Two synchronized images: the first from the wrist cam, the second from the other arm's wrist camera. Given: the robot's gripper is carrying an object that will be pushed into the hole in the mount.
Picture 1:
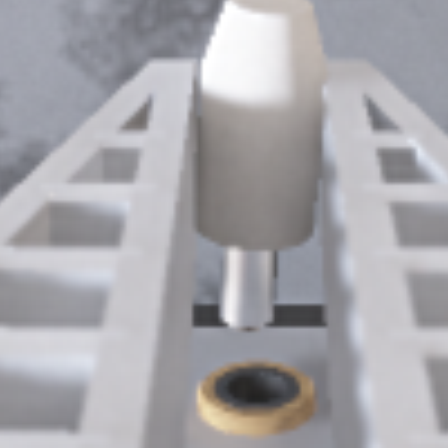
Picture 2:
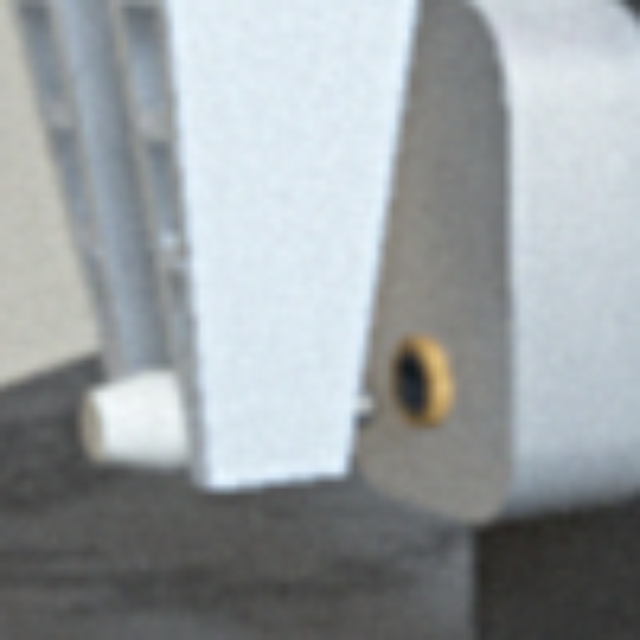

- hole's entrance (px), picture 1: (256, 388)
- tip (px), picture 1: (245, 321)
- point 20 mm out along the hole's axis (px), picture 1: (256, 211)
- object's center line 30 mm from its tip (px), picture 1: (267, 43)
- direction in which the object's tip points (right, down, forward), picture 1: [-0.07, 0.95, 0.30]
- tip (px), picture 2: (368, 404)
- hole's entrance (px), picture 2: (411, 384)
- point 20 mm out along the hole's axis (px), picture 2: (265, 398)
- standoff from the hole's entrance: 6.8 mm
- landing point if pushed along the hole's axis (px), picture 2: (417, 399)
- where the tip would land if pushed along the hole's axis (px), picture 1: (245, 378)
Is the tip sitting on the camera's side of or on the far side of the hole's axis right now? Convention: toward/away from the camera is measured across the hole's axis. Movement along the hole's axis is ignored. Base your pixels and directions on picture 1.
far side
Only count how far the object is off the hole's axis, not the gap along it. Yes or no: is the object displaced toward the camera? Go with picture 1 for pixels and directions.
No
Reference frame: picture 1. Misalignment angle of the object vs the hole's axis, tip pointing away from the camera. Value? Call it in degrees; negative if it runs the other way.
0
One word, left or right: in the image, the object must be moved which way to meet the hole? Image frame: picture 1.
right
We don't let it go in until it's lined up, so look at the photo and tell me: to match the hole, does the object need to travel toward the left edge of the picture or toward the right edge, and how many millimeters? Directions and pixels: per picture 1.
Toward the right edge, 1.1 mm
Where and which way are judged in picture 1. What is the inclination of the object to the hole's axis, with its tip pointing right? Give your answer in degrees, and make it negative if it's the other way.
-4
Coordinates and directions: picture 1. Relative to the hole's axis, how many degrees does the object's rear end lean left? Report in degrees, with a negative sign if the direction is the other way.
-4
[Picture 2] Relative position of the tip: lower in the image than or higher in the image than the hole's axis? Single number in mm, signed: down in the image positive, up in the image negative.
2.0
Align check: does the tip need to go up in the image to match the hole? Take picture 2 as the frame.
yes
